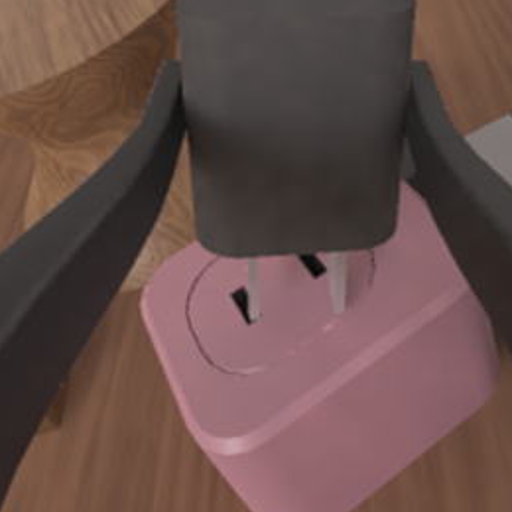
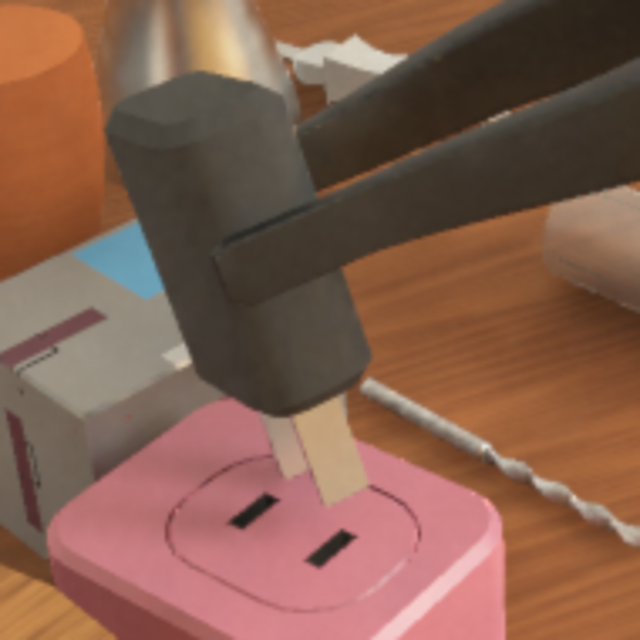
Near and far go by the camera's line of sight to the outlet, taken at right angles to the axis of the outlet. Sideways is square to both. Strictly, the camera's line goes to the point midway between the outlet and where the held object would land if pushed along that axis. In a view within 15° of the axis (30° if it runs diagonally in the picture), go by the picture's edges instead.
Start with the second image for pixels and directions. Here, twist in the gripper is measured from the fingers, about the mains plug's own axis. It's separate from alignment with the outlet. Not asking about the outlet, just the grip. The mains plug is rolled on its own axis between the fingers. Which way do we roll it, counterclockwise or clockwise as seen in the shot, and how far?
Clockwise, 5°

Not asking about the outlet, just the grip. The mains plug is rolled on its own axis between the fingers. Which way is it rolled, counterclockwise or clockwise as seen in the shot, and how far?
Counterclockwise, 5°

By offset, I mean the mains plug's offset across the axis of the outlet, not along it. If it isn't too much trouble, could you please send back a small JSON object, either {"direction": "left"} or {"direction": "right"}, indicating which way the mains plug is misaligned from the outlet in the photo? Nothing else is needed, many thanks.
{"direction": "right"}

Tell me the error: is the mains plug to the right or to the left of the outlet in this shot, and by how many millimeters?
To the right, 5 millimeters

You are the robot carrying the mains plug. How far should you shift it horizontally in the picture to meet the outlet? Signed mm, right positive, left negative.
-5 mm

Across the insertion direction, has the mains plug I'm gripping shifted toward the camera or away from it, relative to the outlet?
It has shifted away from the camera.

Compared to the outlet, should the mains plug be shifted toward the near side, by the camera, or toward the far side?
Toward the near side, 5 mm.

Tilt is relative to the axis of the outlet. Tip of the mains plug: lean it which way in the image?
Left

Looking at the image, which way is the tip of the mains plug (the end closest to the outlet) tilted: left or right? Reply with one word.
right

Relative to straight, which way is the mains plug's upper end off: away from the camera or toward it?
Its upper end is off away from the camera.

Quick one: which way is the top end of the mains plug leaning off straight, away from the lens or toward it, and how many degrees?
Away from the lens, 14°

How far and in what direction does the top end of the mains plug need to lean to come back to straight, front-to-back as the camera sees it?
14° toward the camera

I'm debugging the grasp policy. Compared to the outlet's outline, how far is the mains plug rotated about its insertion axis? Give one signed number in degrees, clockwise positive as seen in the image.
22°

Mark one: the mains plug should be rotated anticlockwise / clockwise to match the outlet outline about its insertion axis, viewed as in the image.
anticlockwise

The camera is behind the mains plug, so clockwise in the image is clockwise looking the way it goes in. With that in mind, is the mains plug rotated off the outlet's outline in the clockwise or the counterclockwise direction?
It's rotated off in the clockwise direction.
